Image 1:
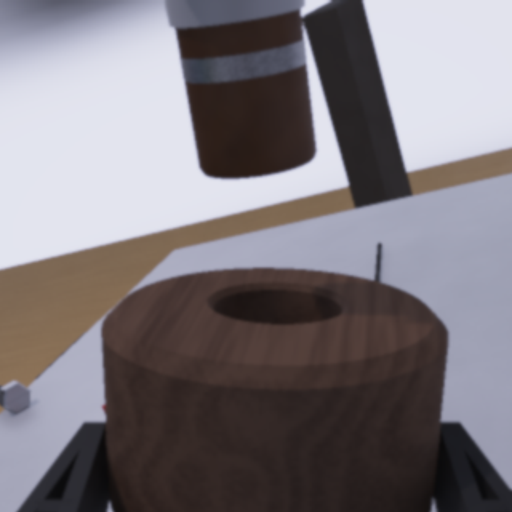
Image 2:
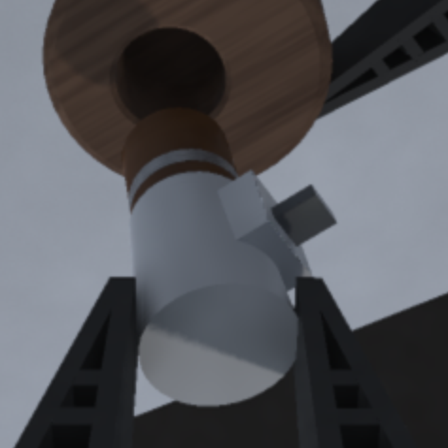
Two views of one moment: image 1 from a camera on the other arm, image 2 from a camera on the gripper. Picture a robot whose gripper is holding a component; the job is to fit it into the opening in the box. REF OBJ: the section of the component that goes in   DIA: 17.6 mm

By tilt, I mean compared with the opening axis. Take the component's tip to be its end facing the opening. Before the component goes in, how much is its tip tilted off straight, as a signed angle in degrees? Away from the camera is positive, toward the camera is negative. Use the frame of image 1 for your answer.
+4.2°

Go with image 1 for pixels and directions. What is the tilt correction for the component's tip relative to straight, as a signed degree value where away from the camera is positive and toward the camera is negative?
-4.2°

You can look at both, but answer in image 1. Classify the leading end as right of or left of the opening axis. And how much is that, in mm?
left, 3.3 mm

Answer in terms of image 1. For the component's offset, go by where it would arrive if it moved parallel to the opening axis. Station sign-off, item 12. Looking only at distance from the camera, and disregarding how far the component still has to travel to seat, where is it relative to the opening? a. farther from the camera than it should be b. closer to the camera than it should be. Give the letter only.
a

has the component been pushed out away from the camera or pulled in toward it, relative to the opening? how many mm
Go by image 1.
pushed out away from the camera, 0.9 mm

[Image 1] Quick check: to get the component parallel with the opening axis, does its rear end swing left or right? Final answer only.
right

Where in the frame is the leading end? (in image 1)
[258, 163]

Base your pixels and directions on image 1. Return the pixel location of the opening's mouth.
[278, 301]

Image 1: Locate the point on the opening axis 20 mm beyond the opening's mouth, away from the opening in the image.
[281, 171]

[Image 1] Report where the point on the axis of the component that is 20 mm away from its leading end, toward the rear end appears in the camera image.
[237, 19]

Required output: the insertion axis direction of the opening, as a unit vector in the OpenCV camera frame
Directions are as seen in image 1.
[-0.02, 0.93, 0.38]

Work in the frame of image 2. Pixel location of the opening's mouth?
[170, 81]

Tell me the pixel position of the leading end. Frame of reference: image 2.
[174, 151]

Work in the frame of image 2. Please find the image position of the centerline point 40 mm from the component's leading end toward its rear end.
[211, 308]

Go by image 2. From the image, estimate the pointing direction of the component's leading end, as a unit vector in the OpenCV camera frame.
[-0.15, -0.58, 0.80]

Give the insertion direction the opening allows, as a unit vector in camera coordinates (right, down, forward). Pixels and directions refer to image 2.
[0.01, -0.52, 0.85]

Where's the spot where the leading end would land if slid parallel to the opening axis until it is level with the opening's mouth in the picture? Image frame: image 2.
[178, 97]

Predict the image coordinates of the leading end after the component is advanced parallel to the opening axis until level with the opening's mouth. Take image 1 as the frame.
[256, 299]

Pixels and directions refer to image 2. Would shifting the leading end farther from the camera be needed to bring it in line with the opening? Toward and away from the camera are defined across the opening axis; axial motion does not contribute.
no

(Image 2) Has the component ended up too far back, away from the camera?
Yes
